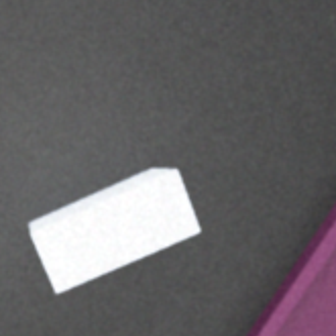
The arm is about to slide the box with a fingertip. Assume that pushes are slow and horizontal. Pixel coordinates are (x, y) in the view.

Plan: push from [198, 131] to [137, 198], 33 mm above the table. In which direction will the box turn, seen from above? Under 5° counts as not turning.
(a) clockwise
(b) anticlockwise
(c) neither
c
